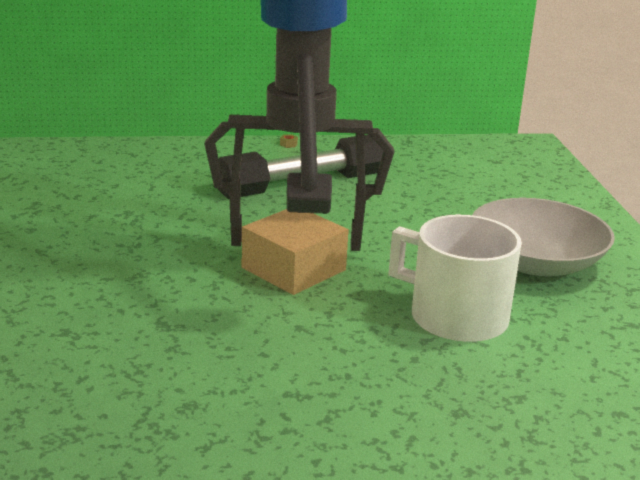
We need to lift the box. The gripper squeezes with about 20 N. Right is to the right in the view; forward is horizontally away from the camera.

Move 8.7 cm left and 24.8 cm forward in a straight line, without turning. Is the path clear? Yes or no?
No
